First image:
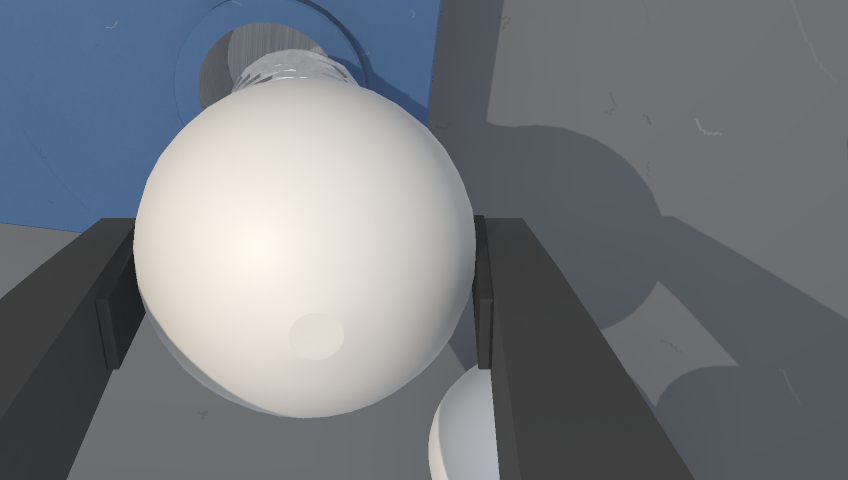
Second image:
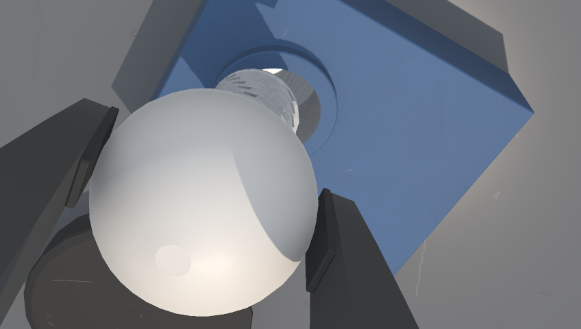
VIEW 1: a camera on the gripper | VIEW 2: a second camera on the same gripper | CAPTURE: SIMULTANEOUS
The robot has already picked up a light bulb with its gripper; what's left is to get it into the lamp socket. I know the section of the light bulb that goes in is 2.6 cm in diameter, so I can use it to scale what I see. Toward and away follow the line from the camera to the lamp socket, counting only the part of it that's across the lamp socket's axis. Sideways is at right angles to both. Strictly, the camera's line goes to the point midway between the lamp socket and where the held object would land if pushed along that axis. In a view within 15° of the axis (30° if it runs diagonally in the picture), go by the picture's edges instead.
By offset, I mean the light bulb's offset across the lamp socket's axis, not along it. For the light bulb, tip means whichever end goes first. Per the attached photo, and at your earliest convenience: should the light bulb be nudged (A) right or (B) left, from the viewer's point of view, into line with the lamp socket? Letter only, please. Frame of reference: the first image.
B

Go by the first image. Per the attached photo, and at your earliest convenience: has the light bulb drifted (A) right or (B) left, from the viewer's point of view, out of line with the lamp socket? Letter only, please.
A

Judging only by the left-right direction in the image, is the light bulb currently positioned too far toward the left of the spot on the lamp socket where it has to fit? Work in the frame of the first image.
No

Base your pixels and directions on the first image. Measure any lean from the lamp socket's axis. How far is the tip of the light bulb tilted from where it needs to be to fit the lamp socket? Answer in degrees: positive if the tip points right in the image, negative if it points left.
-11°
